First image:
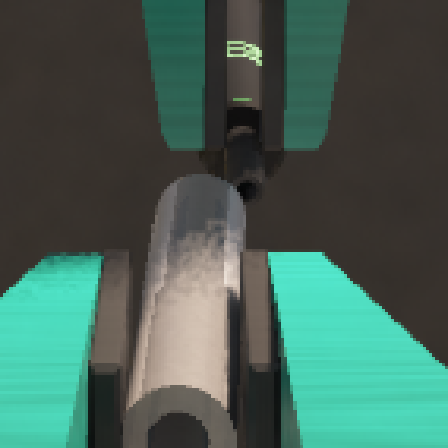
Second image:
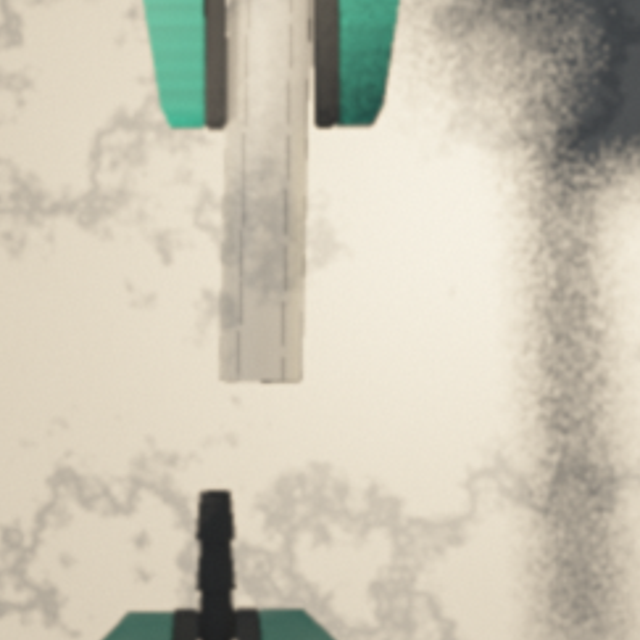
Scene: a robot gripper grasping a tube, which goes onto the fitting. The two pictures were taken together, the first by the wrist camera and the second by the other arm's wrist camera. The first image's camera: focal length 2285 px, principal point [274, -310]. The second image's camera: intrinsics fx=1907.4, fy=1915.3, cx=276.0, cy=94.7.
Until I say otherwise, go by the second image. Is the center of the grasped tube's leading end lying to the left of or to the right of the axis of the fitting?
right
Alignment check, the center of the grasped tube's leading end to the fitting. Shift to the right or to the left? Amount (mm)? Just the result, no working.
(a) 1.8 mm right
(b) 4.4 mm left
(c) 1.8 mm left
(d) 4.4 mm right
b
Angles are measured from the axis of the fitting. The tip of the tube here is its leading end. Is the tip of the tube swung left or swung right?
It's swung left.
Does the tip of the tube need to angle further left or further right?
Further right
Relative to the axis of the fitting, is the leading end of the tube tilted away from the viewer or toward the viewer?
toward
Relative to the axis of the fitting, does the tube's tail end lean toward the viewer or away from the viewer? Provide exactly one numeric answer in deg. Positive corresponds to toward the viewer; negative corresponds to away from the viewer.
-3
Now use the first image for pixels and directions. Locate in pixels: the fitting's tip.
[246, 190]
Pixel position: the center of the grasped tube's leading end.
[200, 216]
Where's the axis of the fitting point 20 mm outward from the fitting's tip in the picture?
[252, 248]
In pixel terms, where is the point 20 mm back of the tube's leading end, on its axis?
[192, 293]
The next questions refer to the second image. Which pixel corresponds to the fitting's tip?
[215, 491]
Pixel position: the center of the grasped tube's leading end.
[260, 381]
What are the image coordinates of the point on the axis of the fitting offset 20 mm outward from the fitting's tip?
[213, 283]
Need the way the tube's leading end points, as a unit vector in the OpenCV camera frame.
[-0.02, 0.99, -0.13]
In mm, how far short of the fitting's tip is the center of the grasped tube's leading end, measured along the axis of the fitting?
10.4 mm
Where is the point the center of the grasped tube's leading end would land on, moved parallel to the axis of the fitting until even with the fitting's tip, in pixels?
[261, 491]
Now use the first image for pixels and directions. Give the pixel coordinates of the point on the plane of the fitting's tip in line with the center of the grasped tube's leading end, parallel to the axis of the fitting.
[200, 187]
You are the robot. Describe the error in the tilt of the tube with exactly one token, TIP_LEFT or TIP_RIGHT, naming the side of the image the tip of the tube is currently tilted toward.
TIP_RIGHT
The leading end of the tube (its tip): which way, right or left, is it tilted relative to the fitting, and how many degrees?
Right, 2°
